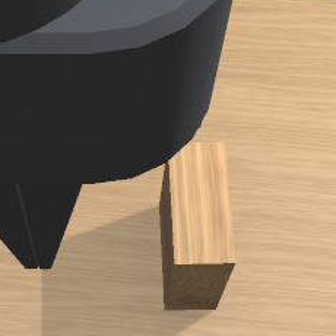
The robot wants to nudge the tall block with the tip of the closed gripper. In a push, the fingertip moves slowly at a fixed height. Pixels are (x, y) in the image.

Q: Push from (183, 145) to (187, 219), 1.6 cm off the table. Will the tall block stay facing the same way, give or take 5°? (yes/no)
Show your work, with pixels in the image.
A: In the image, it goes mostly down.
The center of mass is at (193, 230). Projected to the push's height, it's at (189, 247).
The push's line passes through the center of mass.
Pushing down, through the center of mass, slides it with almost no turn.
Answer: yes
